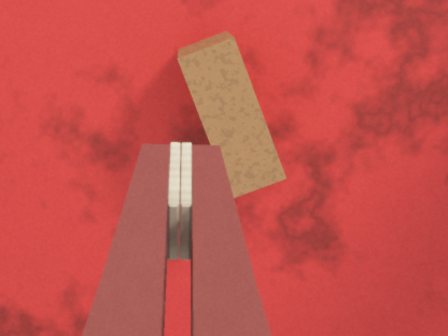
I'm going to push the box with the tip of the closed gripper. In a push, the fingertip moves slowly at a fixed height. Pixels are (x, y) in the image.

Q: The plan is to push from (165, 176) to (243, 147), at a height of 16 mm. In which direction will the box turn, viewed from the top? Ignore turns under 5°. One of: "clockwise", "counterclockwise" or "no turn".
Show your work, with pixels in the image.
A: In the image, it goes mostly right.
The center of mass is at (228, 109). Projected to the push's height, it's at (227, 105).
The push's line passes below the center of mass.
Pushing right, below the center of mass, turns it counterclockwise.
Answer: counterclockwise
